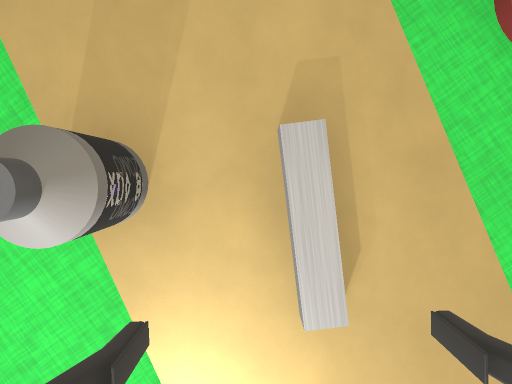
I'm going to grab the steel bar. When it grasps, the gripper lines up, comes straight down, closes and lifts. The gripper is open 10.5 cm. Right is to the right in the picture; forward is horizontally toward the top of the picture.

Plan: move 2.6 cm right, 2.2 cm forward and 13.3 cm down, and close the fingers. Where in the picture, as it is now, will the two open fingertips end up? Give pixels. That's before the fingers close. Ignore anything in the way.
(237, 225) and (383, 220)

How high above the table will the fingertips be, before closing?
1.2 cm

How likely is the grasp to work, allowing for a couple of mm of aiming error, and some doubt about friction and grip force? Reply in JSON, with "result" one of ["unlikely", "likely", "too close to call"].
{"result": "likely"}

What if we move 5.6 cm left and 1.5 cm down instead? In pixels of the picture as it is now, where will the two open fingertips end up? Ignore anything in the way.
(24, 317) and (278, 308)

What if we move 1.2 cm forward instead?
(148, 302) and (431, 292)
